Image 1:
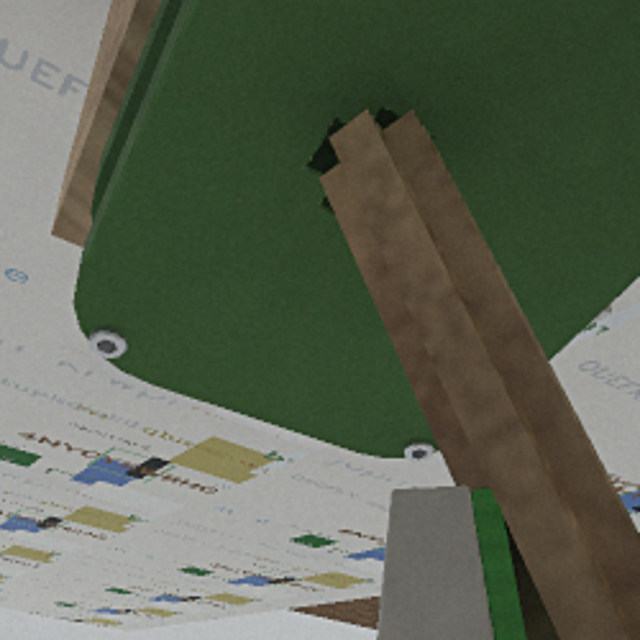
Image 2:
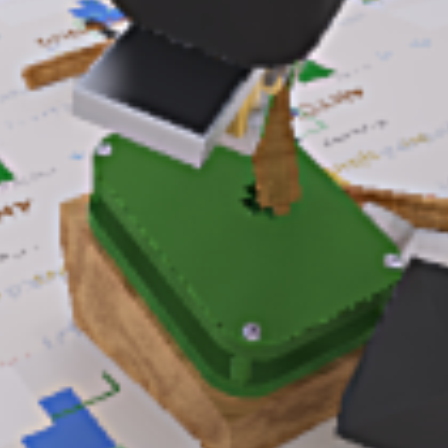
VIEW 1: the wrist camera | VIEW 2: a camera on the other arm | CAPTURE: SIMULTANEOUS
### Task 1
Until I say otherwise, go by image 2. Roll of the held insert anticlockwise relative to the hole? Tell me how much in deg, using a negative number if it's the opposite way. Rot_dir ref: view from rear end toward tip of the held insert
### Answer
-26

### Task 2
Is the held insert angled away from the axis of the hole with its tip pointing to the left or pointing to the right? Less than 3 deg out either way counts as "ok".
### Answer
right

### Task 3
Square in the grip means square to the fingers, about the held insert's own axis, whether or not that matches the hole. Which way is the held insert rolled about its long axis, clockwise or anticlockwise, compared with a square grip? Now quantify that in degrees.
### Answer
anticlockwise, 31 deg

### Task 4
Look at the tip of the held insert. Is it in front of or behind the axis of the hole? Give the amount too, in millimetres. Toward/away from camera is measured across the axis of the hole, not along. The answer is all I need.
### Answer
in front, 0.5 mm

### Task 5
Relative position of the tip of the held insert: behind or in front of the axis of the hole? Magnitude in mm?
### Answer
in front, 0.5 mm

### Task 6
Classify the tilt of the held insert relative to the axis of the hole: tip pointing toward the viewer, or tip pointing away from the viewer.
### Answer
away
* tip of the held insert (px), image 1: [374, 157]
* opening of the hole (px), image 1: [374, 172]
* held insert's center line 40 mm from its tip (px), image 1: [555, 529]
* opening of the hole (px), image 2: [265, 199]
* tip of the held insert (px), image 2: [279, 197]
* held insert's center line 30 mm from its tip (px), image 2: [269, 125]
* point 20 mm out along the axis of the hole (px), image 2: [280, 141]
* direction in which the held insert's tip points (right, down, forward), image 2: [0.16, 0.48, 0.86]
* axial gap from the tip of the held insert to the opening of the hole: 2.5 mm
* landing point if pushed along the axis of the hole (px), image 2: [277, 204]
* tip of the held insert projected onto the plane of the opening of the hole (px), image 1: [373, 142]
